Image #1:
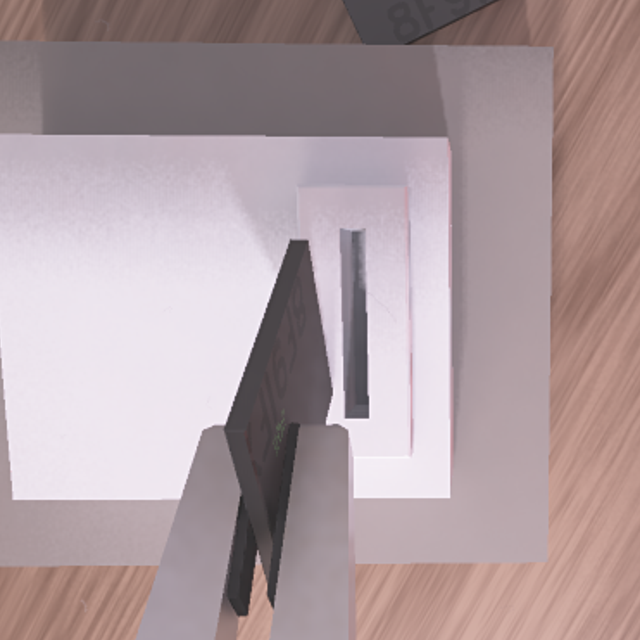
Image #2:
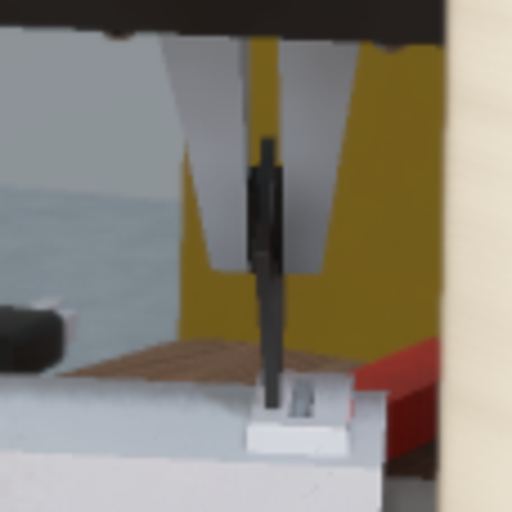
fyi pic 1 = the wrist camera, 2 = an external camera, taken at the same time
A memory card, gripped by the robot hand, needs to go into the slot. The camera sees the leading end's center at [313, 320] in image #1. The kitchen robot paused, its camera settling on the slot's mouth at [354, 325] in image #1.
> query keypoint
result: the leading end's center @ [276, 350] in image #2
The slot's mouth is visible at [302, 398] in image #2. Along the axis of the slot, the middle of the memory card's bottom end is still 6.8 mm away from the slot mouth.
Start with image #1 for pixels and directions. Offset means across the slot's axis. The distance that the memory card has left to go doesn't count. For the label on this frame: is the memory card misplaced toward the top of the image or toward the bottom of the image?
Top
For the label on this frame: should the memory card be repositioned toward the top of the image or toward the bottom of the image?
Bottom
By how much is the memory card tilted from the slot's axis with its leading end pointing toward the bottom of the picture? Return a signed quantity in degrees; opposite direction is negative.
-34
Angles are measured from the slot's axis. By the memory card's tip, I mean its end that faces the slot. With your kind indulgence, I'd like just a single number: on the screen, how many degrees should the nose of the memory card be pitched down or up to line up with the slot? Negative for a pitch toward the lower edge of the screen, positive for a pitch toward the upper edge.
-34°
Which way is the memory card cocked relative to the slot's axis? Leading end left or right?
right
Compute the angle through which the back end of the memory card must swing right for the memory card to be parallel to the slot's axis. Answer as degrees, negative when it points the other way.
3
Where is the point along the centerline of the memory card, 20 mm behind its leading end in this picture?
[281, 432]
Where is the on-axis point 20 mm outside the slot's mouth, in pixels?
[332, 337]
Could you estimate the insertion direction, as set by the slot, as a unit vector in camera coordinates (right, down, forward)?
[-0.03, -0.16, 0.99]
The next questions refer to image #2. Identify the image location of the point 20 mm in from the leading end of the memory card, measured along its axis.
[269, 254]
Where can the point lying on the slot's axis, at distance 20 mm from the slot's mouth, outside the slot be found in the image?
[307, 265]
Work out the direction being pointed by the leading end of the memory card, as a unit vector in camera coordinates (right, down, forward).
[0.05, 0.61, 0.79]
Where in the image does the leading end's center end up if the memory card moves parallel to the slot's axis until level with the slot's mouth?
[274, 395]
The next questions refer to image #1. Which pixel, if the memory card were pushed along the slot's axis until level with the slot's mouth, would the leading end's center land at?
[322, 316]
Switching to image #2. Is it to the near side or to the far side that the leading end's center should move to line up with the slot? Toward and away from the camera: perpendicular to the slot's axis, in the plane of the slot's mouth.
near side
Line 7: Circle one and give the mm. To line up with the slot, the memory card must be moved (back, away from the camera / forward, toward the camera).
Forward, toward the camera, 1 mm
